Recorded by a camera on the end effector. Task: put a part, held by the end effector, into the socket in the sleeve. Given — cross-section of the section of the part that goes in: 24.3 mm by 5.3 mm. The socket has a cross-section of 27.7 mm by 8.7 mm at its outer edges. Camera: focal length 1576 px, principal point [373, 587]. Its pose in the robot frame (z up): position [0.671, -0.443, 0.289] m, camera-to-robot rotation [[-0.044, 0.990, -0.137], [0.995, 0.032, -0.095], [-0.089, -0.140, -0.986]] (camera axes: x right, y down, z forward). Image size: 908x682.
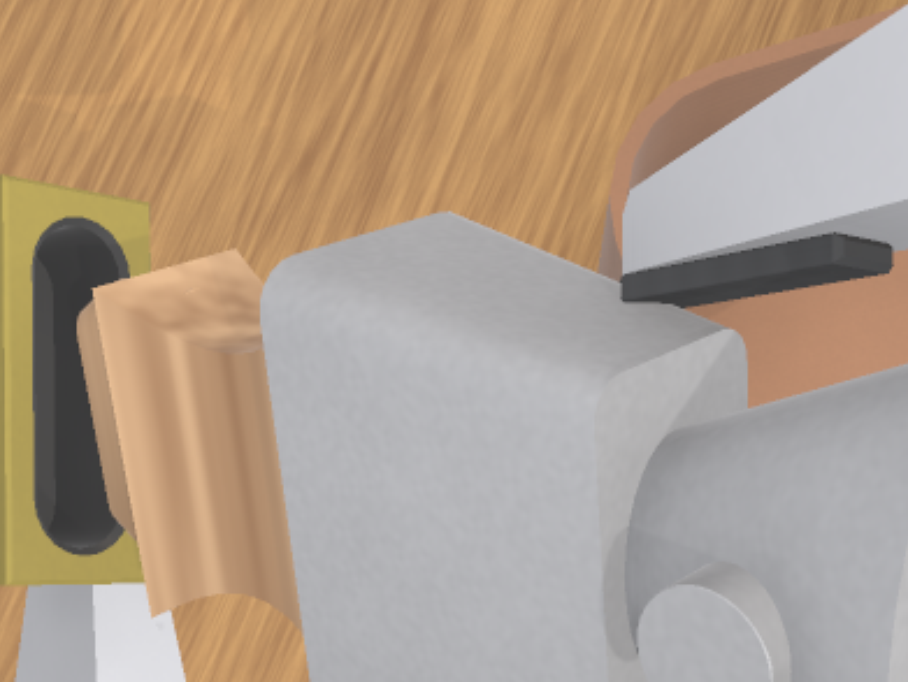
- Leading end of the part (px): [114, 414]
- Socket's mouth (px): [83, 386]
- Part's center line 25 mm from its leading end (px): [306, 463]
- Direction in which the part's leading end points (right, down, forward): [-0.69, -0.22, 0.69]
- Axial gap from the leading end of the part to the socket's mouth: 3 mm
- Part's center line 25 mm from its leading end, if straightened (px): [312, 391]
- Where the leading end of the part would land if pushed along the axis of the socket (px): [95, 417]
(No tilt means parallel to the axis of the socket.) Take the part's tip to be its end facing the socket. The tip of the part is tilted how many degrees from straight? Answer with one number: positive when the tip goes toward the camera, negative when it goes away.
-2°
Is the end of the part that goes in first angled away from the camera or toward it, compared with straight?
away
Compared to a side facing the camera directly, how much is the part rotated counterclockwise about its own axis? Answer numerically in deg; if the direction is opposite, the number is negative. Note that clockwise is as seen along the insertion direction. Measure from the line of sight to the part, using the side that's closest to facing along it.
+28
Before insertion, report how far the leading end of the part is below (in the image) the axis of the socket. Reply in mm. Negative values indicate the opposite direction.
+3
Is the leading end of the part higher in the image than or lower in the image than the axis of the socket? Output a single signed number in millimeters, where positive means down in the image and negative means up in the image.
+3
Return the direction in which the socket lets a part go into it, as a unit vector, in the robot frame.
[-0.07, -0.77, -0.64]
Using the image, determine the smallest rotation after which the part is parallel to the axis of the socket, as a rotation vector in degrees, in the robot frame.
[2, -8, 9]
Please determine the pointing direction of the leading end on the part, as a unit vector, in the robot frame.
[-0.28, -0.75, -0.59]
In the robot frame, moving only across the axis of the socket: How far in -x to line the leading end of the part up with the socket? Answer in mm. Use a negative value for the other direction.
+2
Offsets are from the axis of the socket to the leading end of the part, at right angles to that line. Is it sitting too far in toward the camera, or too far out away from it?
Too far out away from it
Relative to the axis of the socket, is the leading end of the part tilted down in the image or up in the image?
Up
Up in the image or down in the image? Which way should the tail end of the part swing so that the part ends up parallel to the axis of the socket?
Up
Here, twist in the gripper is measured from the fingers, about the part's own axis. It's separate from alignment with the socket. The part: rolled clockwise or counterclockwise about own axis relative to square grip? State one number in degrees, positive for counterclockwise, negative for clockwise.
+20
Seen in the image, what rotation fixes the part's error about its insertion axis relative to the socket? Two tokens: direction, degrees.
clockwise 20
